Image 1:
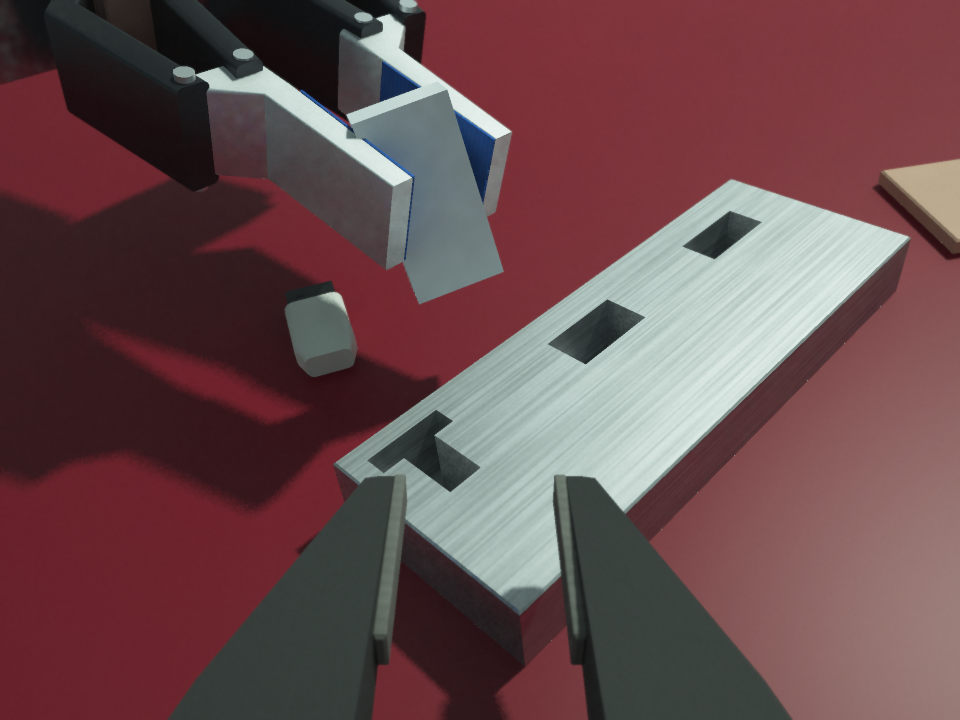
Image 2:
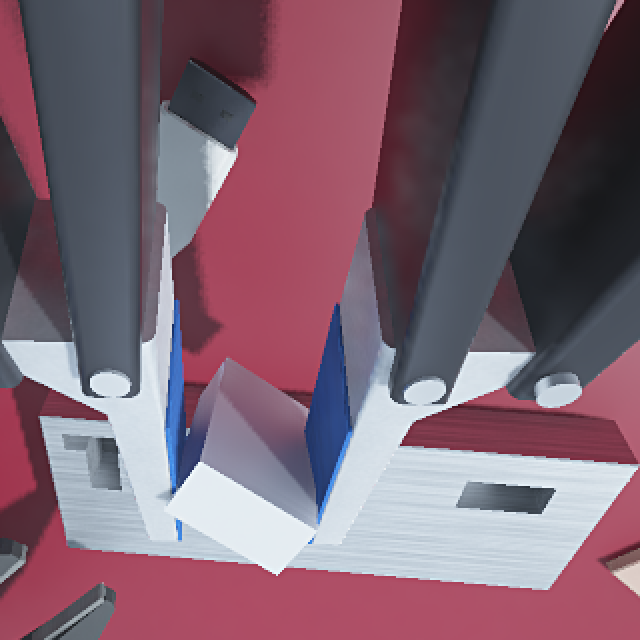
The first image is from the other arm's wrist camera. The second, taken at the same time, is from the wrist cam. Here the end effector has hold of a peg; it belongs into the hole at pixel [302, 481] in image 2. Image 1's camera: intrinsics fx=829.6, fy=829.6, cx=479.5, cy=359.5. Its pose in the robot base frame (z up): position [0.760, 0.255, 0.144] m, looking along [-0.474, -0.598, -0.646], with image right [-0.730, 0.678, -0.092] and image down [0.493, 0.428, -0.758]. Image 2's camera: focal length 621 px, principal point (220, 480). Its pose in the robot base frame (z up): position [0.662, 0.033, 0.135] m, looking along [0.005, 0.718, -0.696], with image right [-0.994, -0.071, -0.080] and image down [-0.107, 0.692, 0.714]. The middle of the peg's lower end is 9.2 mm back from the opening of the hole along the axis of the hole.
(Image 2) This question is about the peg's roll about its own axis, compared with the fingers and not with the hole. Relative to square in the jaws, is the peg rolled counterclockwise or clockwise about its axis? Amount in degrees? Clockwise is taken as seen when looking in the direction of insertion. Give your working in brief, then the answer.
Across its leading end, its midline runs from (213, 376) to (296, 429)
Square in the fingers, that would run from (205, 400) to (305, 406)
So it's rolled about 31° clockwise
Answer: 31° clockwise
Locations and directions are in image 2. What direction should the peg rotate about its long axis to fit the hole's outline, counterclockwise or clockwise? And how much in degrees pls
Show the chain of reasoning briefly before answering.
Across its leading end, its midline runs from (213, 376) to (296, 429)
Matched to the hole, that would run from (206, 398) to (305, 408)
So it's rolled about 29° clockwise
Answer: 29° counterclockwise
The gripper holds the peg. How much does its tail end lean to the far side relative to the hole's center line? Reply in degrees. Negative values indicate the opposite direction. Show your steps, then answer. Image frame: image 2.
If it were straight, the peg would be seen about 39° from end-on
It's seen about 24° from end-on
Its tail end leans 39 - 24 = 15° to the near side, so its leading end points to the far side
Answer: -15
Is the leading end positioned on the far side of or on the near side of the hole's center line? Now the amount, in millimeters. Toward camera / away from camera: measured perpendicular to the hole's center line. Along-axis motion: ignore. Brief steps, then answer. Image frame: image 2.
Image 2: leading end at (255, 403), hole at (302, 481)
Image 1: leading end at (456, 279), hole at (597, 330)
Let g be the gap along the axis, d the offset away from image 2's camera, and s the offset to the right in image 2
s ≈ -11.6 mm
In image 2 it looks -17.3 mm out along the axis: 0.72 g + 0.7 d + 0.03 s = -17.3
In image 1 it looks 12.8 mm out along the axis: 0.78 g - 0.35 d + 0.52 s = 12.8
Solving: g = 9.1 mm, d = -33.6 mm
Answer: 33.6 mm to the near side
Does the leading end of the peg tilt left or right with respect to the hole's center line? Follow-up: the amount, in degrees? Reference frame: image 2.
1° right
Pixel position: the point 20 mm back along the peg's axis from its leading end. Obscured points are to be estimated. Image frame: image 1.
(431, 206)
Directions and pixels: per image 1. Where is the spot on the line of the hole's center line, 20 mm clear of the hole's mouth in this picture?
(596, 261)
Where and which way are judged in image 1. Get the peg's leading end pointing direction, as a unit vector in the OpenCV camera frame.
[0.28, 0.82, 0.50]
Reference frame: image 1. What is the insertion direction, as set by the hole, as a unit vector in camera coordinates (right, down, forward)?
[0.09, 0.76, 0.65]
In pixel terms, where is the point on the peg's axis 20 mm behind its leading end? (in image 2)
(250, 446)
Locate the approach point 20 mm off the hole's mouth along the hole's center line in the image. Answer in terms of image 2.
(303, 539)
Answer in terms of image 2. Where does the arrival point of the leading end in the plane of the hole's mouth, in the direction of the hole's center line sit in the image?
(257, 378)
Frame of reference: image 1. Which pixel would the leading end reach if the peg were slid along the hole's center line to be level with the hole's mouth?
(460, 309)
